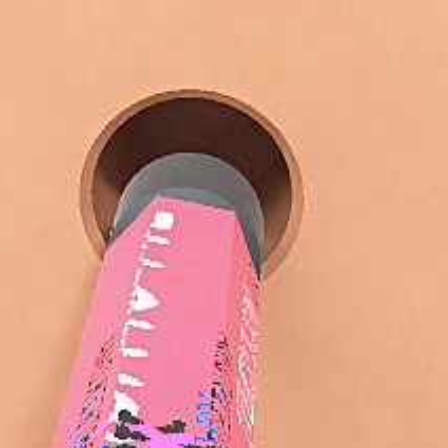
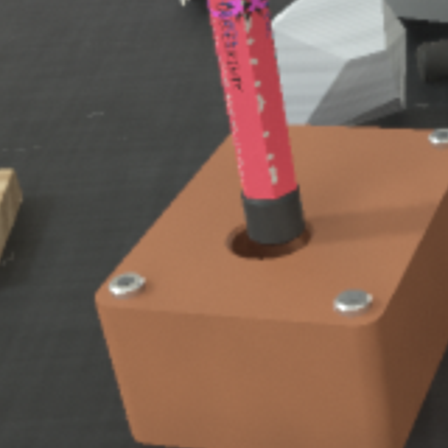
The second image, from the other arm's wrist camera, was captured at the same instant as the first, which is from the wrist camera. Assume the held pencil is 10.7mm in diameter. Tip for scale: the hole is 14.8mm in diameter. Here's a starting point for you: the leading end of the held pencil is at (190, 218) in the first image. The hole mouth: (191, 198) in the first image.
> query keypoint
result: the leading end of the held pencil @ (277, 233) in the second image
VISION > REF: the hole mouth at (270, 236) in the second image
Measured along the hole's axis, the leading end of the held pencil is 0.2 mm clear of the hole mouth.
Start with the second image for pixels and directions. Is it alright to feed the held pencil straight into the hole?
Yes. It's lined up and straight, so guide it straight in.
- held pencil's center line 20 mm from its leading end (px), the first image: (173, 327)
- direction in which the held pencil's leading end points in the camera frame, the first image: [0.03, -0.18, 0.98]
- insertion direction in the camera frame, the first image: [0.03, -0.18, 0.98]
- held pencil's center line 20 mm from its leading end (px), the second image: (260, 134)
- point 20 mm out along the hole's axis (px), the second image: (252, 137)
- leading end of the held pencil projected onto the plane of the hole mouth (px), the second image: (277, 234)
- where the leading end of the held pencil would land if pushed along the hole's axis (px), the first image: (190, 217)
